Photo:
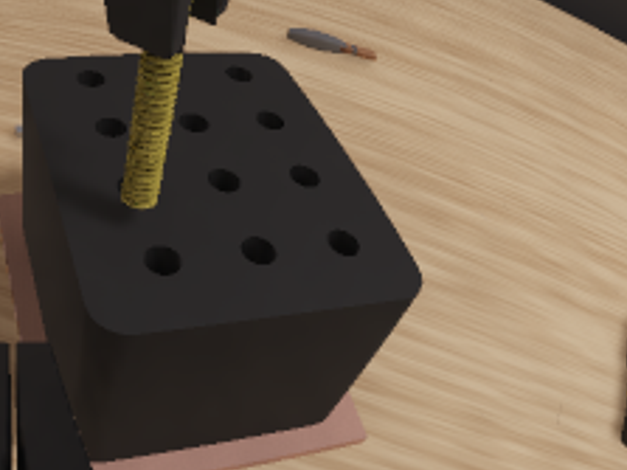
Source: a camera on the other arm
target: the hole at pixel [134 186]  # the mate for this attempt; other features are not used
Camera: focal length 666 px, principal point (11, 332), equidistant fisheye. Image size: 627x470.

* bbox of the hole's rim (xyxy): [116, 174, 152, 199]
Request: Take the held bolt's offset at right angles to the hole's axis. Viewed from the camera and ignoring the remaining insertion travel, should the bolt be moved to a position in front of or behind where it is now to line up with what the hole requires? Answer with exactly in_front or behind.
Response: behind
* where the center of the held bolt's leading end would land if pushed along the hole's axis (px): (135, 219)
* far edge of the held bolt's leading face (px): (140, 188)
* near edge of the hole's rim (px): (132, 198)
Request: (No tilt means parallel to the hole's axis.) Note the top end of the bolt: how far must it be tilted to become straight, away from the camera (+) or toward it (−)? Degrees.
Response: -5.7°
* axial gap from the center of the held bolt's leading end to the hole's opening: 6.2 mm
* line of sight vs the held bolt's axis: 53.0°
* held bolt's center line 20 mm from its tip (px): (152, 118)
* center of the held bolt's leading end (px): (138, 198)
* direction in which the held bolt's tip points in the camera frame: [-0.01, 0.65, 0.76]
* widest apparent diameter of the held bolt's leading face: 36 px
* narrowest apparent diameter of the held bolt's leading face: 22 px
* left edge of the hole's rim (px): (116, 183)
